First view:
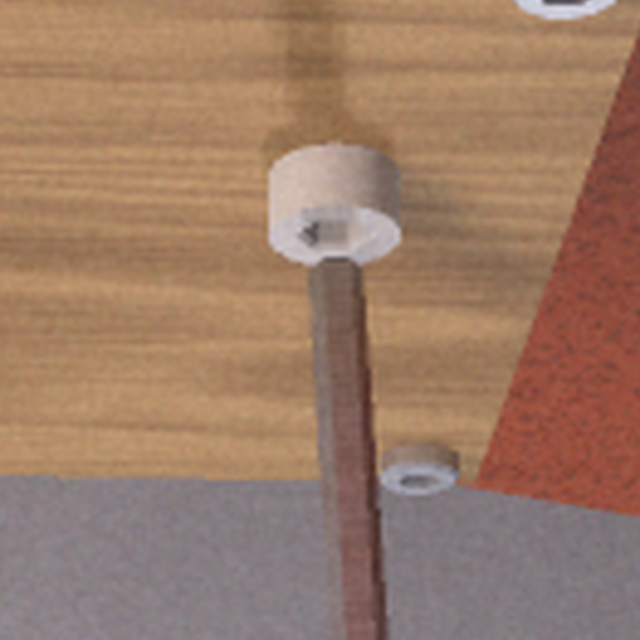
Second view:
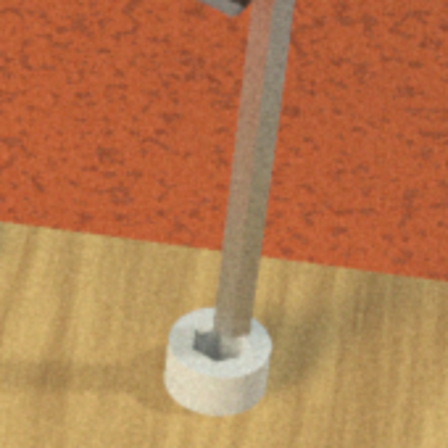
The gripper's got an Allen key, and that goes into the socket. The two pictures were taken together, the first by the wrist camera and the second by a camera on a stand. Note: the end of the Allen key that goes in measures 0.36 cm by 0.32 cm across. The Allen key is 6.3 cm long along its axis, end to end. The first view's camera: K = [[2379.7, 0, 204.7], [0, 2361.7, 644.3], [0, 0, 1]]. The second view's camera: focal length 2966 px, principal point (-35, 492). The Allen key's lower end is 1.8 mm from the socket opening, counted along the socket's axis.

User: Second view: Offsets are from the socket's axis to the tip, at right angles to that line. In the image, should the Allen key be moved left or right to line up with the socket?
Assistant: Left

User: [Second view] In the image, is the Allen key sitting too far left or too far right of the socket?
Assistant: Right

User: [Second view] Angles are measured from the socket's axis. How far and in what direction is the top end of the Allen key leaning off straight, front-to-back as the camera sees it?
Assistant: 3° away from the camera
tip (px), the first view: (335, 266)
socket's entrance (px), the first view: (334, 236)
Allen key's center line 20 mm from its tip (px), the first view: (353, 553)
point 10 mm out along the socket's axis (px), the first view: (336, 377)
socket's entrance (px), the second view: (219, 342)
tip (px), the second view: (231, 327)
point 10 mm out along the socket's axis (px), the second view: (231, 252)
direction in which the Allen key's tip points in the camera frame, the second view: [-0.04, 0.73, 0.69]
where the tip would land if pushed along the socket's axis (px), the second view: (229, 343)
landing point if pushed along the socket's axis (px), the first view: (334, 242)
